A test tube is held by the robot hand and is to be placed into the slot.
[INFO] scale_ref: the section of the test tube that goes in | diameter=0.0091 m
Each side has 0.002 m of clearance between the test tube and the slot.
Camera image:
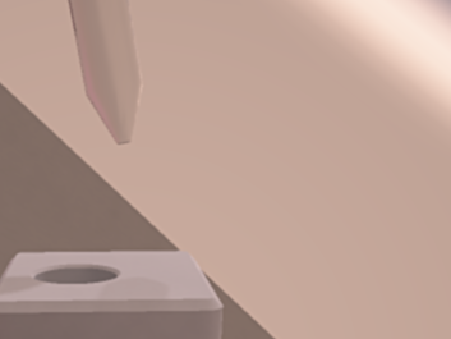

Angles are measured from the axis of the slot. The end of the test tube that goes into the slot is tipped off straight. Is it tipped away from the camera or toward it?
toward
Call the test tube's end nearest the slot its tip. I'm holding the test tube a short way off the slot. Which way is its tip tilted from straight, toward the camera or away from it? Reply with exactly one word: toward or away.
toward
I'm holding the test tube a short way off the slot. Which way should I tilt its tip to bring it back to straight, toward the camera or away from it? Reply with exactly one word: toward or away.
away
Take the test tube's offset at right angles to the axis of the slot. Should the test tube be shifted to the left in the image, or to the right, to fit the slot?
It should be shifted to the left.
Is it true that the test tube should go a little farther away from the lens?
No
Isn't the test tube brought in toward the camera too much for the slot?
No
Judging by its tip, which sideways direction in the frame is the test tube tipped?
Right
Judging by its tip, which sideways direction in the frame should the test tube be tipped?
Left
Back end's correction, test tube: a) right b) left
a
